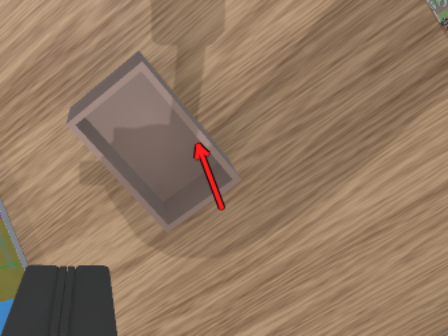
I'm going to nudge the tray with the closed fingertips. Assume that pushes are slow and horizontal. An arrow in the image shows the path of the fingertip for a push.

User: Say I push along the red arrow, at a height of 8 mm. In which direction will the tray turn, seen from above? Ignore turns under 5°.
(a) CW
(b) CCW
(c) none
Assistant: b
